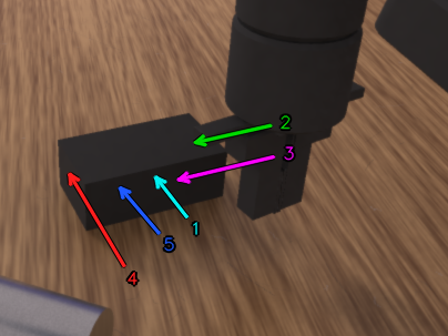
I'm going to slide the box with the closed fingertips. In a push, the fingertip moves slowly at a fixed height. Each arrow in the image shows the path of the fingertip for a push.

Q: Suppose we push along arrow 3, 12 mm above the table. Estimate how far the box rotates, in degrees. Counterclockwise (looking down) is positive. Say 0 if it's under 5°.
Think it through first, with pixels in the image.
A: The push goes from (273, 156) to (179, 179).
In the image, it goes mostly left.
The center of mass is at (140, 168). Projected to the push's height, it's at (140, 173).
The push's line passes below the center of mass.
Pushing left, below the center of mass, turns it clockwise.
Answer: -13
